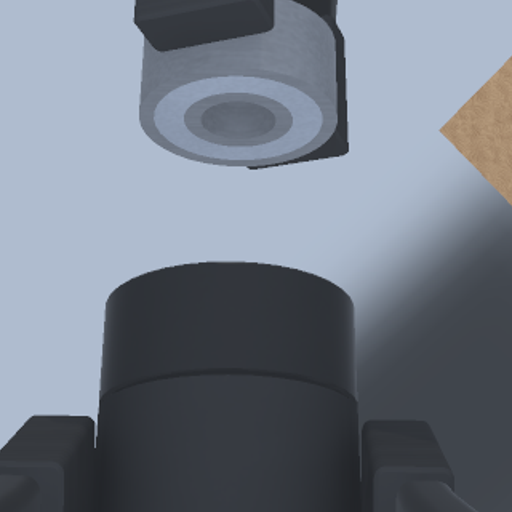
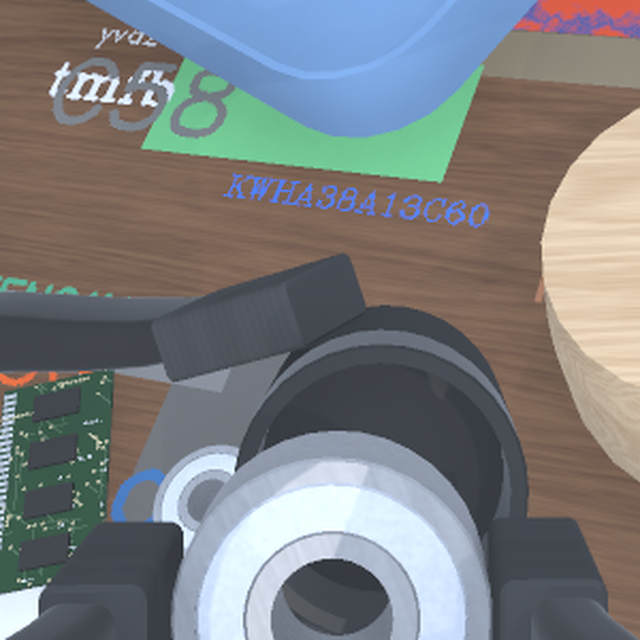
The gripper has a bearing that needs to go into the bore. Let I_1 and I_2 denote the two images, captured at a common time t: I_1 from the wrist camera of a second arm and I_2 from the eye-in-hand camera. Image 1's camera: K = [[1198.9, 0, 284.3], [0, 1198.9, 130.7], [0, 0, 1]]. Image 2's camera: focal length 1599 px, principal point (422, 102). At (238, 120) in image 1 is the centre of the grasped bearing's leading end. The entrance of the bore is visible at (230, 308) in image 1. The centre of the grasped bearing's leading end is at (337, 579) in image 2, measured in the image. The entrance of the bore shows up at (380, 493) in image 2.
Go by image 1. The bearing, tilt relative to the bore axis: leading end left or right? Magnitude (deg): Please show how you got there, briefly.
Leading end at (238, 120)
10 mm back along its center line: (239, 64)
If it were straight, that would be at (239, 64)
The difference has a component of 0.4 px right
At about 6.53 px/mm, that's 0.4 / 6.53 = 0.1 mm
Its tail end leans asin(0.1 / 10) = 1° that way, so its leading end points left
Answer: 1° left
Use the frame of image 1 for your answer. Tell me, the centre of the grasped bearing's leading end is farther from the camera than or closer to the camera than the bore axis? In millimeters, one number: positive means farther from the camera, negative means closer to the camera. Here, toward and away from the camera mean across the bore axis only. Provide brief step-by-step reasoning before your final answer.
Image 1: leading end at (238, 120), bore at (230, 308)
Image 2: leading end at (337, 579), bore at (380, 493)
Let g be the gap along the axis, d the offset away from image 1's camera, and s the offset to the right in image 1
s ≈ 0.8 mm
In image 1 it looks 27.8 mm out along the axis: 0.94 g - 0.35 d = 27.8
In image 2 it looks -3.7 mm across the axis (right is positive): 0.9 d + 0.43 s = -3.7
Solving: g = 27.9 mm, d = -4.5 mm
Answer: -4.5
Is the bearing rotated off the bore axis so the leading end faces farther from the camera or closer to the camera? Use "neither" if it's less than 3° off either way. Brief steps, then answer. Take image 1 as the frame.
Leading end at (238, 120)
10 mm back along its center line: (239, 64)
If it were straight, that would be at (239, 64)
The difference has a component of 0.1 px farther from the camera
At about 3.49 px/mm, that's 0.1 / 3.49 = 0.0 mm
Its tail end leans asin(0.0 / 10) = 0° that way
Answer: neither
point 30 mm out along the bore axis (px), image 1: (233, 123)
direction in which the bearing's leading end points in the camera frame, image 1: [0.00, 0.87, -0.49]
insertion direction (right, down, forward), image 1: [0.01, 0.87, -0.49]
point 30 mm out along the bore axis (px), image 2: (375, 561)
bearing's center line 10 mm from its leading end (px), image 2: (333, 609)
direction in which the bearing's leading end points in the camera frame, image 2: [-0.01, 0.02, 1.00]
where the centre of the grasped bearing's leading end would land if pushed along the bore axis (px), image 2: (347, 513)
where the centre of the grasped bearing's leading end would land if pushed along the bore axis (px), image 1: (236, 297)
